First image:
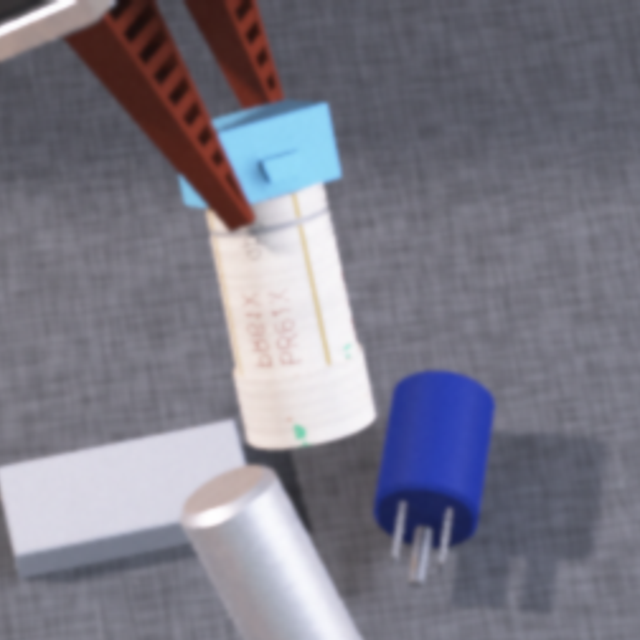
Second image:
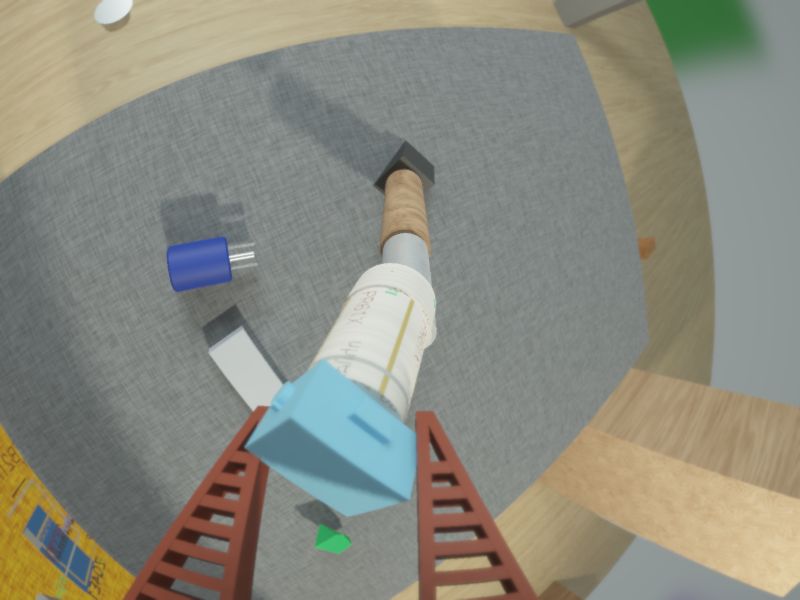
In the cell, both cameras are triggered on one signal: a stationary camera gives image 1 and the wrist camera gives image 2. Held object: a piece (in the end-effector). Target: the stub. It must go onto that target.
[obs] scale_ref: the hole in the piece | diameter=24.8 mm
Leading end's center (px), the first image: [311, 428]
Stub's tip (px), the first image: [223, 489]
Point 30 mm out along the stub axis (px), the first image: [164, 379]
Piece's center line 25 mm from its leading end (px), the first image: [289, 322]
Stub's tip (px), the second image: [407, 337]
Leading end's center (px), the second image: [394, 301]
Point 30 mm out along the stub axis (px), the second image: [408, 398]
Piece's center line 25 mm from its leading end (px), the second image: [377, 342]
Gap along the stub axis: 5.9 mm
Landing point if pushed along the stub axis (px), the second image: [394, 290]
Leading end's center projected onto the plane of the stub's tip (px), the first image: [322, 450]
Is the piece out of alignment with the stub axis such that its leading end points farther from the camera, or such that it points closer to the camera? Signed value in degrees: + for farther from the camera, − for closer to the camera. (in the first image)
-5
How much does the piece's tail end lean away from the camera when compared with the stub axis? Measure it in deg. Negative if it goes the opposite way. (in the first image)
+5
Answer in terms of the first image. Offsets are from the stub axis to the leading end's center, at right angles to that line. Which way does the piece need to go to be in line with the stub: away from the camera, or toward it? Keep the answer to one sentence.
It needs to go away from the camera.
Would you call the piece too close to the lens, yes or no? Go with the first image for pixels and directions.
Yes
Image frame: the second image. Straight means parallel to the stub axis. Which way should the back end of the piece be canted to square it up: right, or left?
It should be canted right.
